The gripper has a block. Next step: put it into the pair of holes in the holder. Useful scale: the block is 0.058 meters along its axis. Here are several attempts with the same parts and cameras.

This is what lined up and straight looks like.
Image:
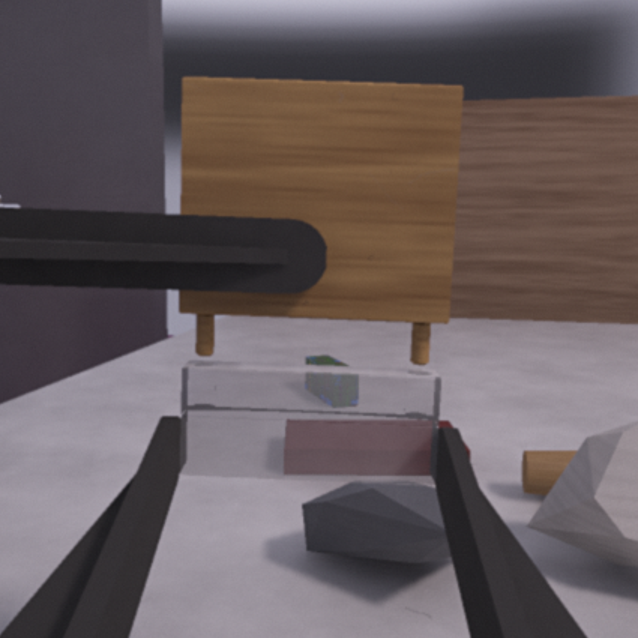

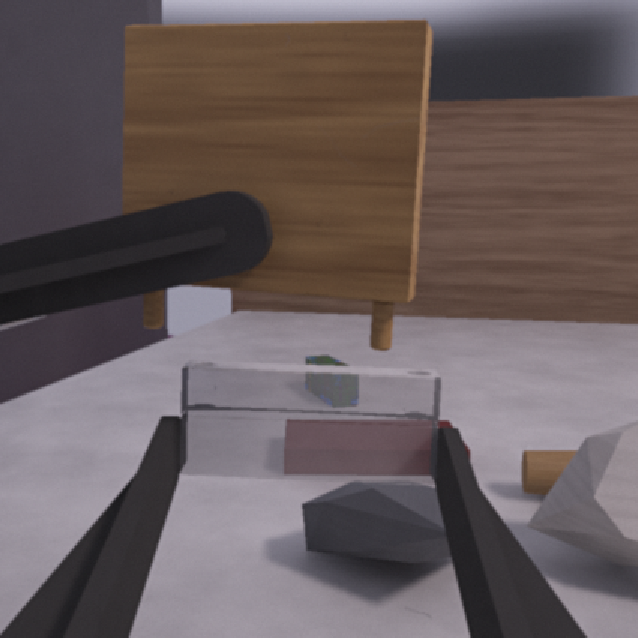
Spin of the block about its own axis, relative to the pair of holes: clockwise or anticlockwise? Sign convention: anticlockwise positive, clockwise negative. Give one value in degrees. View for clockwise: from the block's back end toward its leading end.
-15
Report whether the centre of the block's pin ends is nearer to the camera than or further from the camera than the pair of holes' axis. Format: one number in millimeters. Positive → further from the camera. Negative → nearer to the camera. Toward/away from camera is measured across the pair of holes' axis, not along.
-16.3
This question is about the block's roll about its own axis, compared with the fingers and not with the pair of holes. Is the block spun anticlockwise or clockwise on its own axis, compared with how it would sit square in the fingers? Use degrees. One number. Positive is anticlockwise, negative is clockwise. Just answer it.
-1
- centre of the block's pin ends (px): (261, 338)
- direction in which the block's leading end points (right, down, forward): [-0.05, 0.99, 0.14]

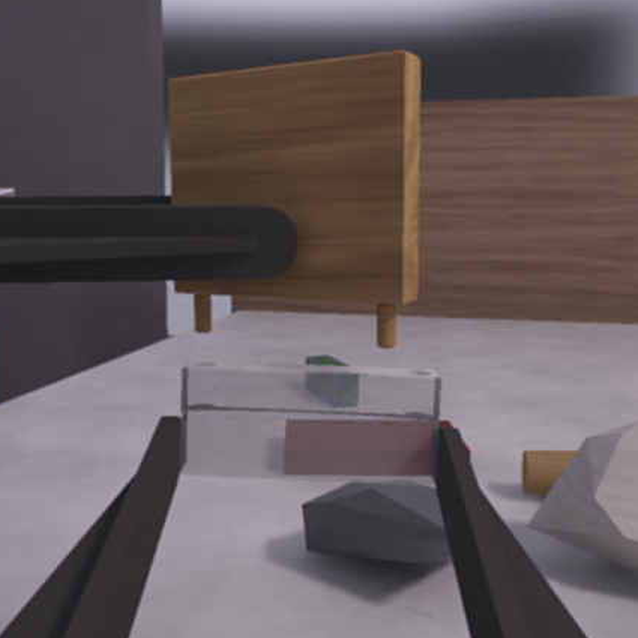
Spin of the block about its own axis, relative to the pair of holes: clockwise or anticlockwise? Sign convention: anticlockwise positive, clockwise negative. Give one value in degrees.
-28
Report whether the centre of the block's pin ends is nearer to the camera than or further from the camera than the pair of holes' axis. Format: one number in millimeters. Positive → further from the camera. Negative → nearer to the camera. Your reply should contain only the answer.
3.7
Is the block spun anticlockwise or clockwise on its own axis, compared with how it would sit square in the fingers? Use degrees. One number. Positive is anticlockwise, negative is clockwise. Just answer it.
-28
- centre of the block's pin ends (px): (288, 339)
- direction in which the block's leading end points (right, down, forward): [0.01, 0.99, 0.12]

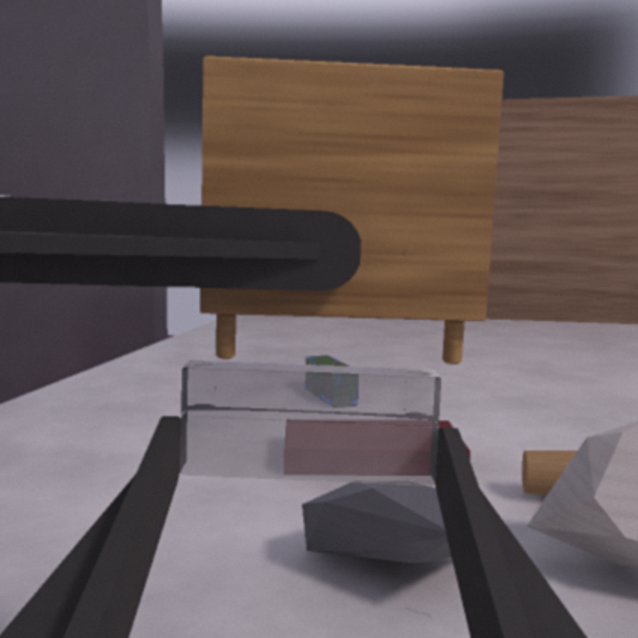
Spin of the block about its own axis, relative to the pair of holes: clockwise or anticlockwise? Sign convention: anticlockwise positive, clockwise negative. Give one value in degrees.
5
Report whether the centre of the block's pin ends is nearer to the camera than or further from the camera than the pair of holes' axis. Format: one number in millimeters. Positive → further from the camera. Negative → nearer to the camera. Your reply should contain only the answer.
-9.0
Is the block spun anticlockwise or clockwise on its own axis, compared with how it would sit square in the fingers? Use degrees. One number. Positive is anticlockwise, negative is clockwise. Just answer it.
0
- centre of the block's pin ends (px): (339, 360)
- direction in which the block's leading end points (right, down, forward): [-0.04, 0.99, 0.15]

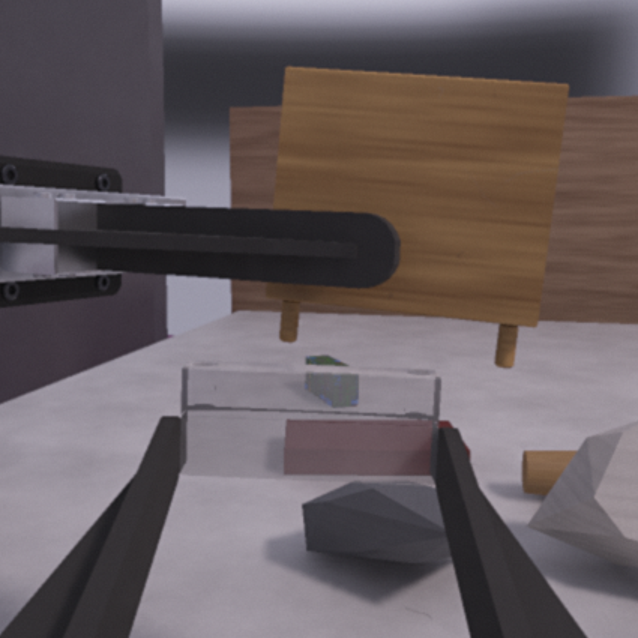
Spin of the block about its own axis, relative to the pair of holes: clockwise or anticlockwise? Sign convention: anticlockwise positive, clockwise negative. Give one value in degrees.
-8
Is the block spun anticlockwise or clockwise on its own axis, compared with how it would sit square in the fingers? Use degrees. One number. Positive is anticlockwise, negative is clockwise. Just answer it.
17
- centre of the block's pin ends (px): (393, 354)
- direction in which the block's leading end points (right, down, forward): [-0.09, 0.99, 0.12]

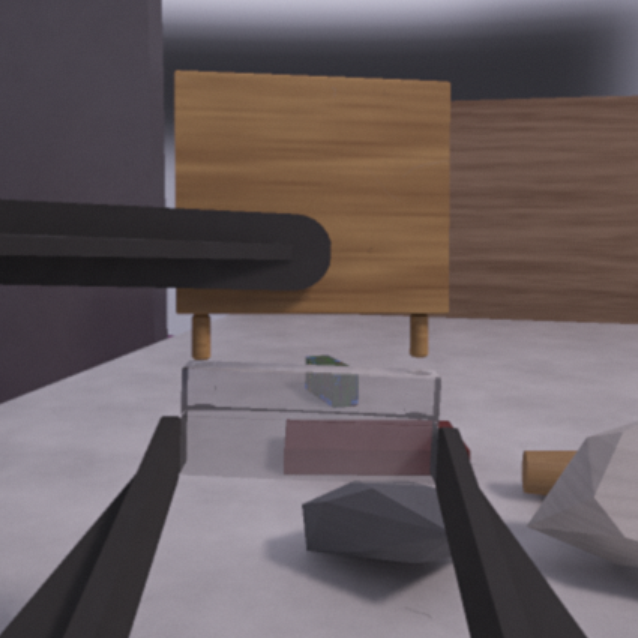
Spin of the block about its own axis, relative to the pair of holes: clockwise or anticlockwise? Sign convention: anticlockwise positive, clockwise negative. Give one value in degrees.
9
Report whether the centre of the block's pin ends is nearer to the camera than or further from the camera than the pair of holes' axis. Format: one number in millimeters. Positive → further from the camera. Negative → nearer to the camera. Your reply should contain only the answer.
-4.1
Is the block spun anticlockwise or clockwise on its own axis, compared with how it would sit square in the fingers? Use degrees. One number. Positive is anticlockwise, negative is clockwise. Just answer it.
-2
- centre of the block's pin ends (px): (312, 358)
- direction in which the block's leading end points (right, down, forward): [0.00, 1.00, 0.03]

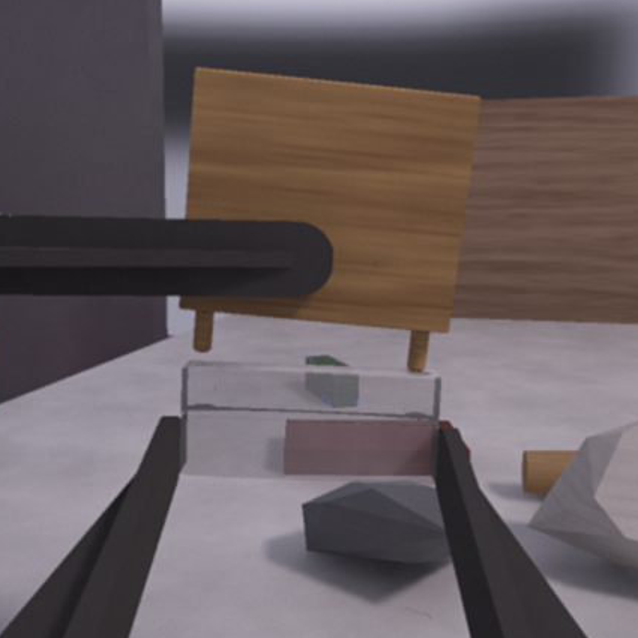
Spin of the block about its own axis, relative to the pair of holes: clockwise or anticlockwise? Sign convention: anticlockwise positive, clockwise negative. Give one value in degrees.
3
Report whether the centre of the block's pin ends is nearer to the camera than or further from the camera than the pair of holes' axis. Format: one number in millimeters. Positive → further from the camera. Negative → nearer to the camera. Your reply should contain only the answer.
0.0
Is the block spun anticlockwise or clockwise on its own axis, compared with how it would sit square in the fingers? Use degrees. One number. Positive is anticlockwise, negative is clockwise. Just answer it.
0
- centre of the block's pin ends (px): (309, 360)
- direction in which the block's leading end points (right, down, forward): [-0.10, 0.98, 0.18]
